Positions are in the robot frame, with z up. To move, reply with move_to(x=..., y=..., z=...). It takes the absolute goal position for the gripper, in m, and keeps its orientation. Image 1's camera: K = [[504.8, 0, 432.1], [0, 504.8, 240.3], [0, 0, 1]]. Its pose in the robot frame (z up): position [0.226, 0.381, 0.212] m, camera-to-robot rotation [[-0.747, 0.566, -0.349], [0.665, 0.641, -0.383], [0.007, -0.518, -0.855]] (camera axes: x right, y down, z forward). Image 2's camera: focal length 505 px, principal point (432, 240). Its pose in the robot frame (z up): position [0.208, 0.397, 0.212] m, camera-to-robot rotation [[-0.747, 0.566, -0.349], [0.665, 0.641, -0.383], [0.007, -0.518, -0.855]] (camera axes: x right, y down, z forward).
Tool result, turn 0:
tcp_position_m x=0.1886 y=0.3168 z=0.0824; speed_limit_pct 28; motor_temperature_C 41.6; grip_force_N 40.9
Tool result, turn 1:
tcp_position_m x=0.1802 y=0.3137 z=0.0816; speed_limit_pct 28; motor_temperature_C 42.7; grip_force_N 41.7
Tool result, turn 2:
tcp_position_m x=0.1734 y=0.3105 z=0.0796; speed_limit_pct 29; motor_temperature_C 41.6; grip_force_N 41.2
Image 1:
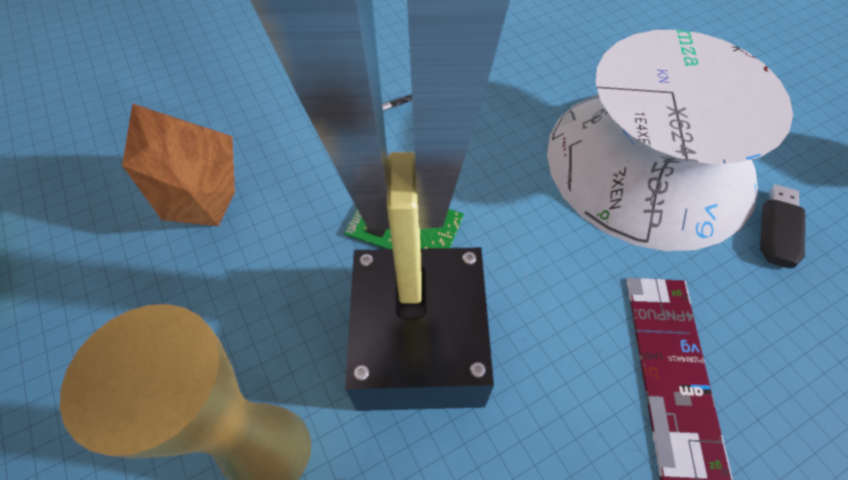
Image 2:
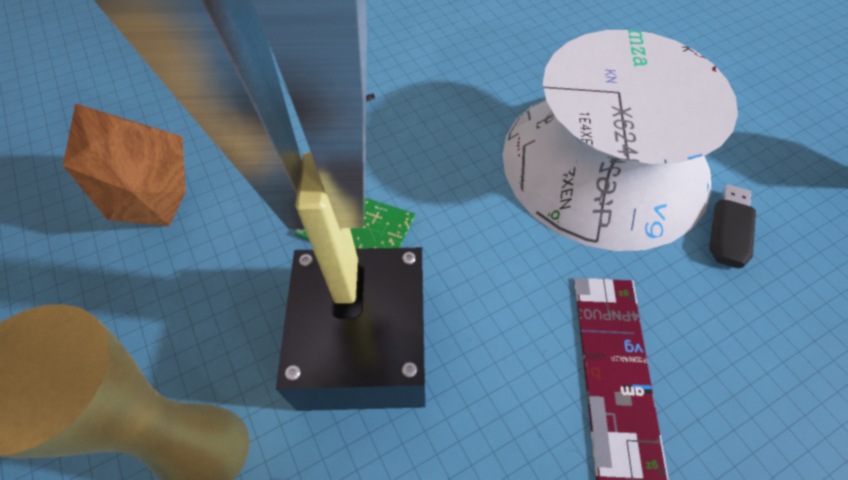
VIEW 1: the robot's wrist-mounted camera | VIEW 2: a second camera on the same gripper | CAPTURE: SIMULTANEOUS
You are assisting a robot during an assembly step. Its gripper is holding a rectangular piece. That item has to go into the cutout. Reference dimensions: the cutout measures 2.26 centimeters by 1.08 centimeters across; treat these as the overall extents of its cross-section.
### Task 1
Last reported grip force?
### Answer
41.2 N

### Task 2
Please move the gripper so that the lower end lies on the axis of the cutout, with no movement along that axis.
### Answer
move_to(x=0.1740, y=0.3112, z=0.0796)
